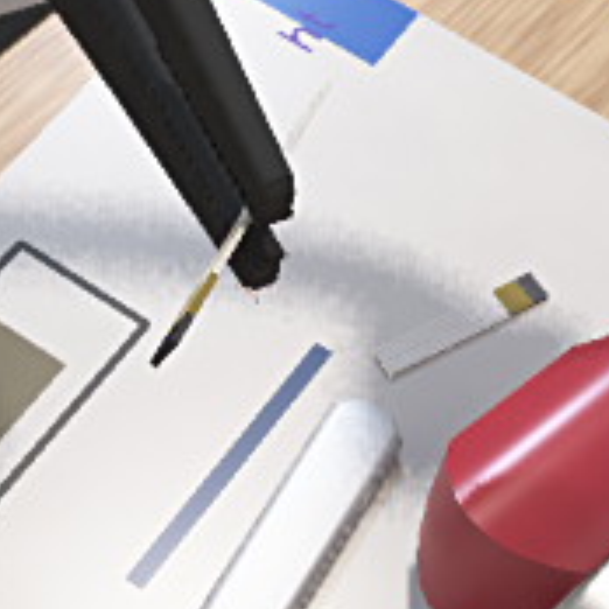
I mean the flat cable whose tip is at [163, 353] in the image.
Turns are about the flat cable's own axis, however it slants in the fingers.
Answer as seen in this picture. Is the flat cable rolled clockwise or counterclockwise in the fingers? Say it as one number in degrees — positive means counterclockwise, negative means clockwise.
-18.6
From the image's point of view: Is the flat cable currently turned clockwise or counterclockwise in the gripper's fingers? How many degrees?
18.6 degrees clockwise
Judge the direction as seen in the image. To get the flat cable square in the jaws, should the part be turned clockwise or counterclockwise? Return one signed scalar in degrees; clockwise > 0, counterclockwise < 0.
-18.6
